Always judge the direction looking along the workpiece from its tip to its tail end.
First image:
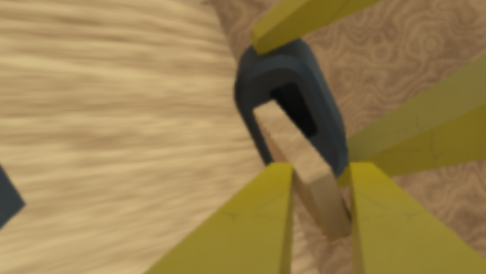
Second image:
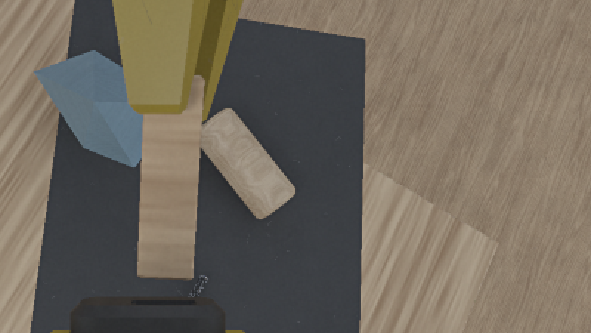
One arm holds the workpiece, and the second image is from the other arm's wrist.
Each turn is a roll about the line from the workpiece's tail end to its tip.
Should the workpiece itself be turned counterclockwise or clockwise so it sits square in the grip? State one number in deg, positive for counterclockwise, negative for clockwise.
22
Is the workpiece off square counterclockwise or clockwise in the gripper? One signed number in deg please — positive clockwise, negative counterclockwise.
22
